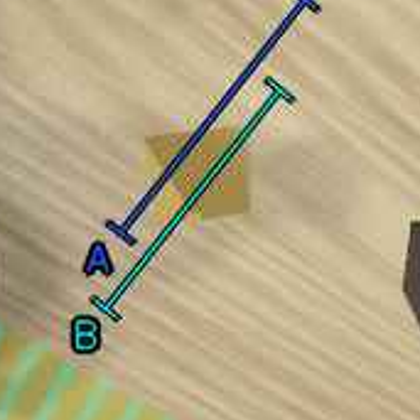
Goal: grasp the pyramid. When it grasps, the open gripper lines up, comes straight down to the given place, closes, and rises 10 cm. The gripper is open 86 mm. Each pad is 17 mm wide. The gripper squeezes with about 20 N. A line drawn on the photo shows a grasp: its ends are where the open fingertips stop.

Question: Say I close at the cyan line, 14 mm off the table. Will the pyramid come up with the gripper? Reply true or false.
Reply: false
